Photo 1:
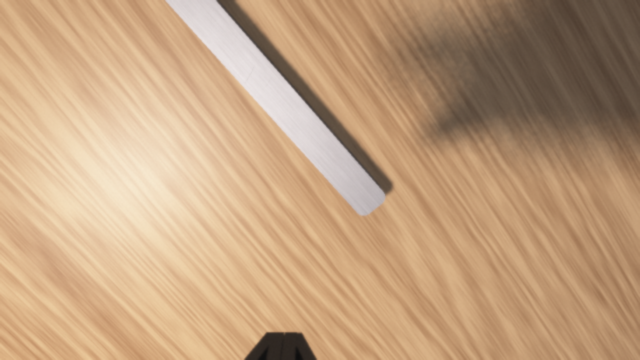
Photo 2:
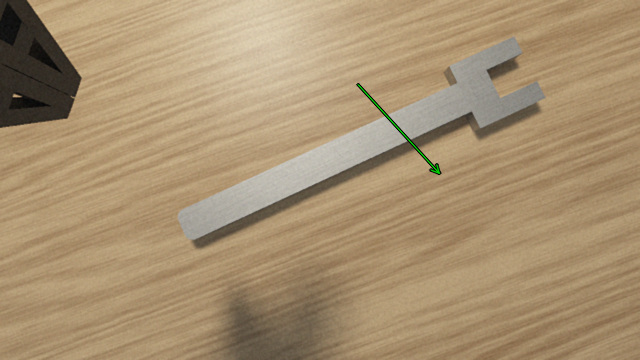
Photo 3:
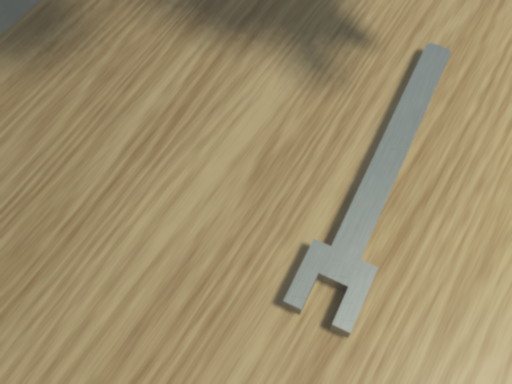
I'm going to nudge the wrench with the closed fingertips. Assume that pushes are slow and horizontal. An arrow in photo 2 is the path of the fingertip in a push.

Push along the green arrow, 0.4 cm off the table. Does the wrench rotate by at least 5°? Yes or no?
Yes

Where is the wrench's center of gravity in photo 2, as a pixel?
(373, 140)
